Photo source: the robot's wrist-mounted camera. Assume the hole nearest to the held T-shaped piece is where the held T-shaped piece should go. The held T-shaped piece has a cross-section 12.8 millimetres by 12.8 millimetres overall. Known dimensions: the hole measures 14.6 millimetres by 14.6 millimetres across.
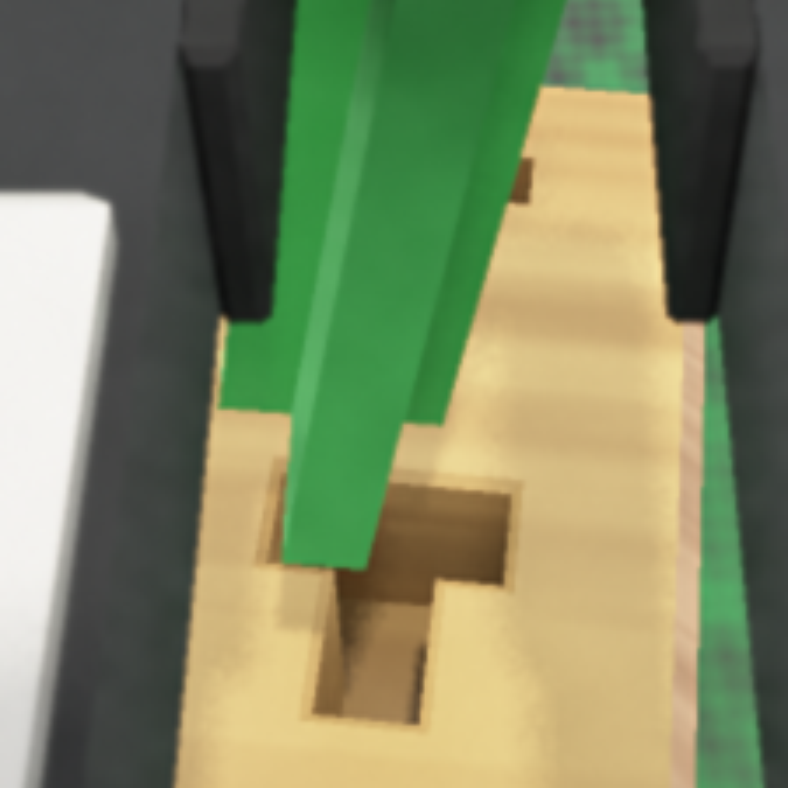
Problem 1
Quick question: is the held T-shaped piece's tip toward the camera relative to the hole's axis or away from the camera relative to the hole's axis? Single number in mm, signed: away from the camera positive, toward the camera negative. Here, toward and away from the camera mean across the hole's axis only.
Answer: +1.4

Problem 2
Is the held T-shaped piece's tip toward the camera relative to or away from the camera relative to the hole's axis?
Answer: away

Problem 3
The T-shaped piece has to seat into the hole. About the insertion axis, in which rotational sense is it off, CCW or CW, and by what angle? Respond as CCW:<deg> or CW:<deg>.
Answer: CCW:5.8

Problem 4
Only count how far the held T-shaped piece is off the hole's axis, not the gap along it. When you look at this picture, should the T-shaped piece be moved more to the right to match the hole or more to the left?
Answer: right

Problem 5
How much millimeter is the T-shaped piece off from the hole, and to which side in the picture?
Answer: 2.4 mm to the left

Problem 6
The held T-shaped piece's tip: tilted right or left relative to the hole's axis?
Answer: left

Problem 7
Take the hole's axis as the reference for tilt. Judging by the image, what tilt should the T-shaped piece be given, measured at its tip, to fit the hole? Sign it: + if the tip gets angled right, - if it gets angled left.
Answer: 9.0°

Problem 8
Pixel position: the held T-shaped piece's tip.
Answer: (329, 455)

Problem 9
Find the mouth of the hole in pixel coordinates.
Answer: (381, 591)

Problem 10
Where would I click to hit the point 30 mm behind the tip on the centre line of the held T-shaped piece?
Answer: (400, 131)

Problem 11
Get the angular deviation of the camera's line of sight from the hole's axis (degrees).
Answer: 24.0°

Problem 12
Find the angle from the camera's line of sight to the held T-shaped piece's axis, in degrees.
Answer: 28.7°

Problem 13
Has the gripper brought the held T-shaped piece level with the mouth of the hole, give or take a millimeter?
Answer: no

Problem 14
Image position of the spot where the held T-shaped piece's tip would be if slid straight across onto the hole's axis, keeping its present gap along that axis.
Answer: (373, 474)

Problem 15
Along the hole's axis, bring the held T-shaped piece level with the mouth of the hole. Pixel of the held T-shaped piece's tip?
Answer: (340, 573)

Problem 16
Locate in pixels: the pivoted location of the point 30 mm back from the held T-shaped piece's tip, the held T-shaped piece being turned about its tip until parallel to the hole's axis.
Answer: (297, 137)

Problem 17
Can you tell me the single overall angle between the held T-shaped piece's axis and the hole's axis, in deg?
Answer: 9.0°

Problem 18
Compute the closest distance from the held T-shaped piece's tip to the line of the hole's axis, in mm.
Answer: 2.7 mm
